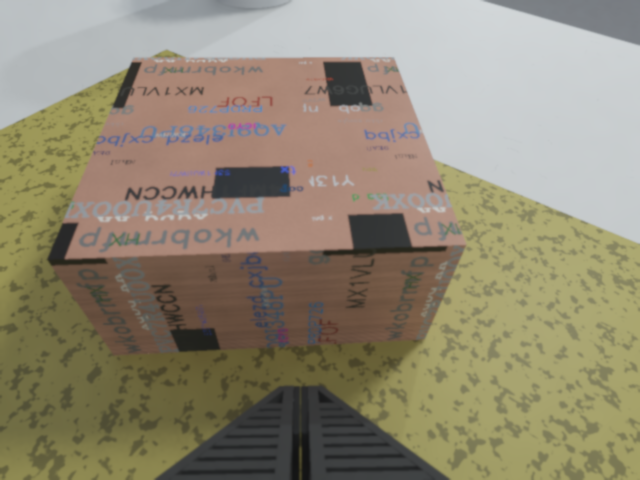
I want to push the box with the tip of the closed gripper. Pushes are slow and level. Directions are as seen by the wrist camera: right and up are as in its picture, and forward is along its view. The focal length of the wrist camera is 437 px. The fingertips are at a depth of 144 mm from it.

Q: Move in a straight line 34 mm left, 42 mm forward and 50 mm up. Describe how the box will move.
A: It slides, and turns clockwise by about 15° (seen from above).

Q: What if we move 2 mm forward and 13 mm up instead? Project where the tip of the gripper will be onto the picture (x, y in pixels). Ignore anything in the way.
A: [300, 365]

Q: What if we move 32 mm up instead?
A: [300, 310]

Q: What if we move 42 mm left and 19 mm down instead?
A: [171, 464]
